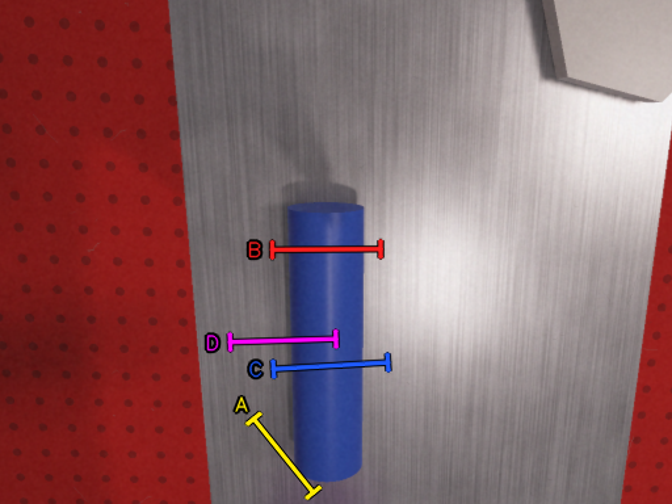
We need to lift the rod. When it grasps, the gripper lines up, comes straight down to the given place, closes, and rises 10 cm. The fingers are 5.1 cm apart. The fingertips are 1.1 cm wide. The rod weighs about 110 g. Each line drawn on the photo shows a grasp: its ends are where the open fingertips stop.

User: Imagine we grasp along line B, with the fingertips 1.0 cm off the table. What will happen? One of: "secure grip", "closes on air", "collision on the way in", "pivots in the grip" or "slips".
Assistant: secure grip
